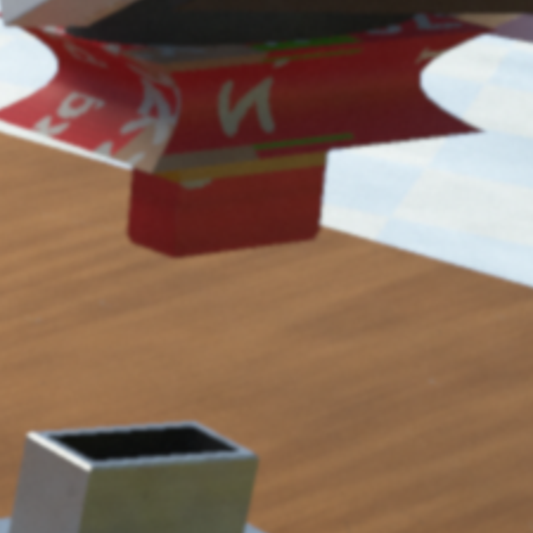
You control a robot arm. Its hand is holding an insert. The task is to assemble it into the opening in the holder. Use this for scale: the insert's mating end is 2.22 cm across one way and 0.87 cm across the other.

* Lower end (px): [222, 241]
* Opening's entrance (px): [144, 443]
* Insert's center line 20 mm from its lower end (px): [238, 72]
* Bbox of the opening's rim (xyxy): [44, 424, 242, 462]
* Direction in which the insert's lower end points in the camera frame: [-0.02, 0.94, 0.33]
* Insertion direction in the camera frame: [-0.11, 0.93, 0.35]
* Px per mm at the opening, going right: 8.4
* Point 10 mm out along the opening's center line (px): [159, 365]
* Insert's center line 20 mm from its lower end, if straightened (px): [256, 74]
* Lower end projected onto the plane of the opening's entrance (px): [178, 462]

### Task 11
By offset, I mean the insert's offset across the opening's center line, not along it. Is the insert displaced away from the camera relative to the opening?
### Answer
No

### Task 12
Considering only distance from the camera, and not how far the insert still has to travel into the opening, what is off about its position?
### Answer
It is too close to the camera

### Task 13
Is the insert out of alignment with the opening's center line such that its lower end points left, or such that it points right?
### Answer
Right

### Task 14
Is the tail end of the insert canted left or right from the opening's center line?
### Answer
Left

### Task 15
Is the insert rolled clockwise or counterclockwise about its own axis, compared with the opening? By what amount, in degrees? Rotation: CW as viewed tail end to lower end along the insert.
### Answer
Counterclockwise, 0.2°
